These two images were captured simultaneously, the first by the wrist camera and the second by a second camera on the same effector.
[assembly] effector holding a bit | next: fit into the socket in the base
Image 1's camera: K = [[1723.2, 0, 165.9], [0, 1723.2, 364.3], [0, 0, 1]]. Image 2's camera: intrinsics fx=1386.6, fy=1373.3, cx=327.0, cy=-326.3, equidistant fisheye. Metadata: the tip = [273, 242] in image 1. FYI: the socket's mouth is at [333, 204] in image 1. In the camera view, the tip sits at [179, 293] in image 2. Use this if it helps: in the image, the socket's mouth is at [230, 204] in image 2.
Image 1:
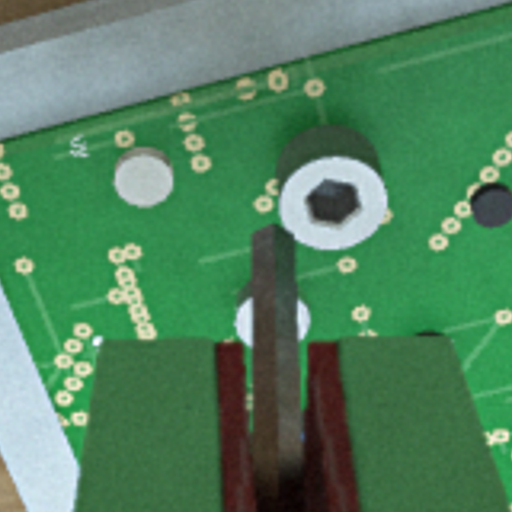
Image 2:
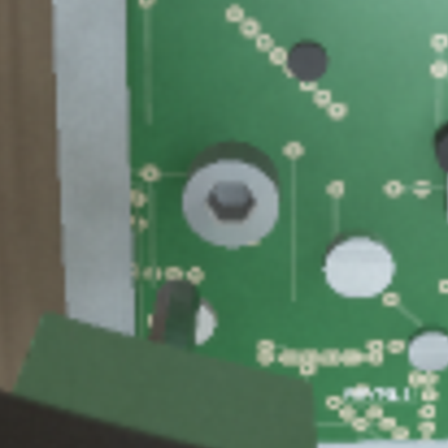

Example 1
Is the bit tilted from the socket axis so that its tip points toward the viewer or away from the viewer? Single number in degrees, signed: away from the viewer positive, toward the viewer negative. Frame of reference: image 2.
-2.6

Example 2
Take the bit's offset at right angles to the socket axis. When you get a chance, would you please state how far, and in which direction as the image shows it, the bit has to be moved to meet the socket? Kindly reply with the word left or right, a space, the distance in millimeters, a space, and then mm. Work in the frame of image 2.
right 4 mm

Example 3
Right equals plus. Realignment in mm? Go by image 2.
4 mm

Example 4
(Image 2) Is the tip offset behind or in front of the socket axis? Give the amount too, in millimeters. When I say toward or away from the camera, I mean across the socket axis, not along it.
Behind, 6 mm

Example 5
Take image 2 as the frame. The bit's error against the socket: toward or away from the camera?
Away

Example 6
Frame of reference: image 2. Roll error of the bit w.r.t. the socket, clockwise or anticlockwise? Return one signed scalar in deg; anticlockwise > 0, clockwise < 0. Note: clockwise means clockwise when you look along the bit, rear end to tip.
-16.2

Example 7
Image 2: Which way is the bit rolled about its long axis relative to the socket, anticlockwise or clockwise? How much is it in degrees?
Clockwise, 16.2 degrees
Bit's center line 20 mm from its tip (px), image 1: [275, 383]
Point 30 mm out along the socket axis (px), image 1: [364, 401]
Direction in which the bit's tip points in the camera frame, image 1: [0.04, -0.61, 0.79]
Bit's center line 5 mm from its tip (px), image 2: [175, 319]
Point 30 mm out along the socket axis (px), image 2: [215, 339]
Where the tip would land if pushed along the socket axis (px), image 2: [187, 248]
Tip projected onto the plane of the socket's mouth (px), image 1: [266, 177]
